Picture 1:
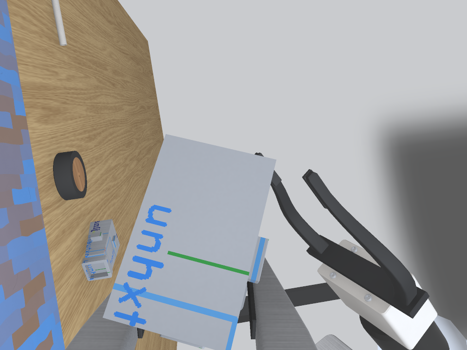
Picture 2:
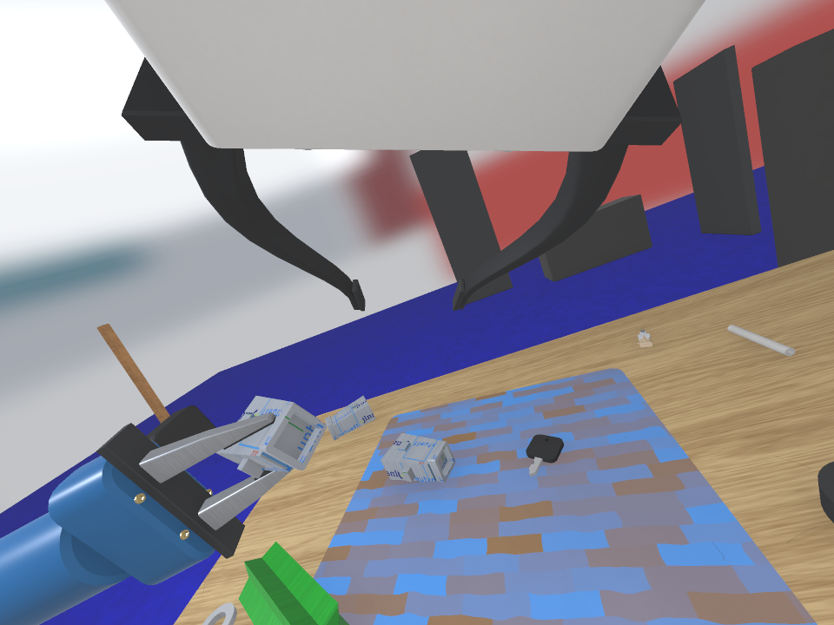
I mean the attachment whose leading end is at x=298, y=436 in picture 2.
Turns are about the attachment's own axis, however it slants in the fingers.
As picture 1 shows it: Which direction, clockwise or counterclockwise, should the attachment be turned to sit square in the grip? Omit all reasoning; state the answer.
Counterclockwise
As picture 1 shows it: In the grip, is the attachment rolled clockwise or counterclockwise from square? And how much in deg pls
Clockwise, 14°
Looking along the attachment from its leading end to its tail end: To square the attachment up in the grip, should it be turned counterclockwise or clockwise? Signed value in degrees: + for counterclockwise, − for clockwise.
-14
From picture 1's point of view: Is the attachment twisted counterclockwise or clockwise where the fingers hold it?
Clockwise
